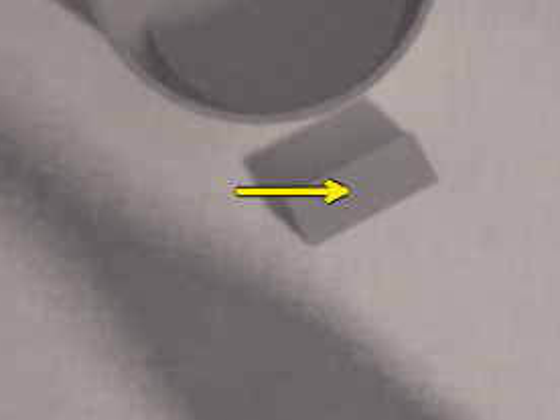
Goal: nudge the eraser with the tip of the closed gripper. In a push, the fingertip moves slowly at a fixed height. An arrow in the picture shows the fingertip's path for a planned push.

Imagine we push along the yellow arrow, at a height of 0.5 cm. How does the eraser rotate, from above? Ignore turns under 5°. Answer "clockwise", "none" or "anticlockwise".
anticlockwise
